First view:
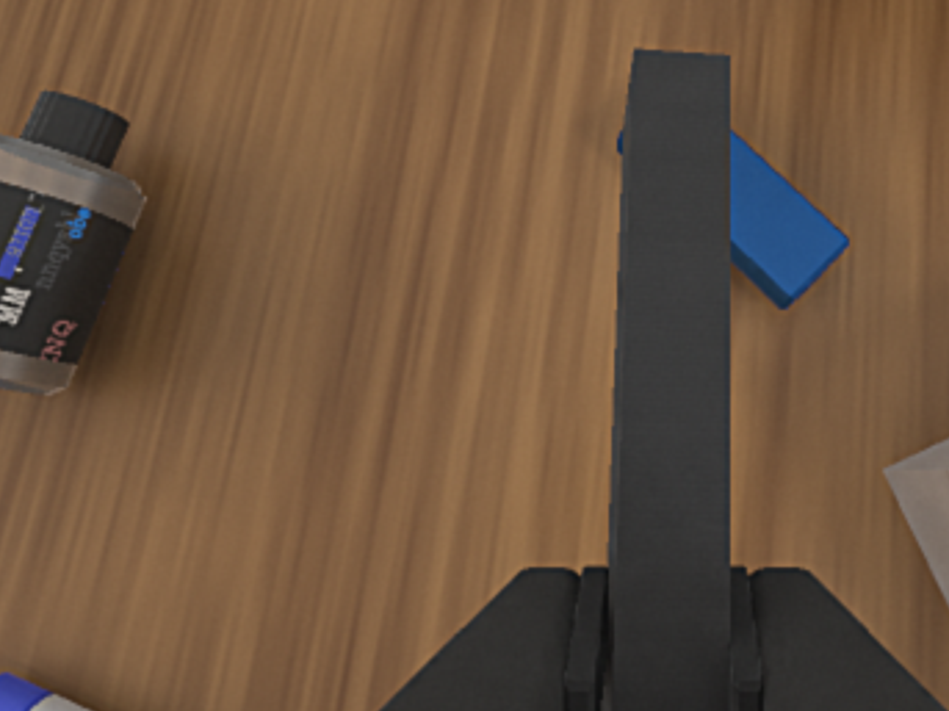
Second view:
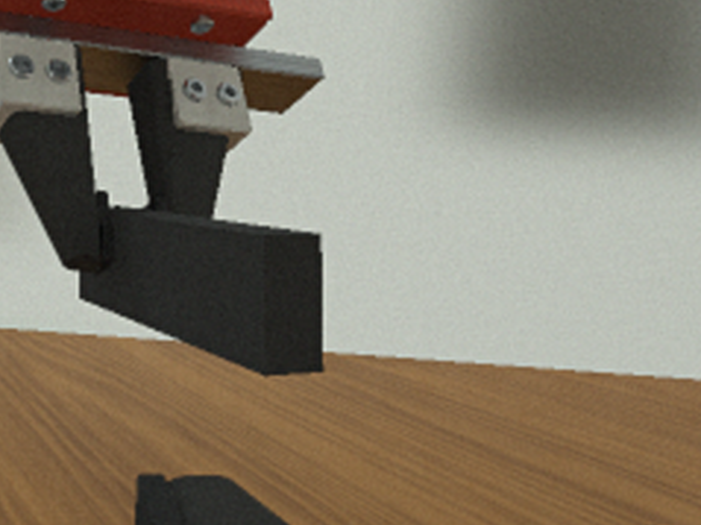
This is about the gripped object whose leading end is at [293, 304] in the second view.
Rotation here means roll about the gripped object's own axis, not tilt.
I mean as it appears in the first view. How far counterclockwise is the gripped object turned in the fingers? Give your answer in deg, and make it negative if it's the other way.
-6
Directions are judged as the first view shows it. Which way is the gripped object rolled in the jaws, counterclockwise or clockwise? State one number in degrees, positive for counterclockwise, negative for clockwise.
-6
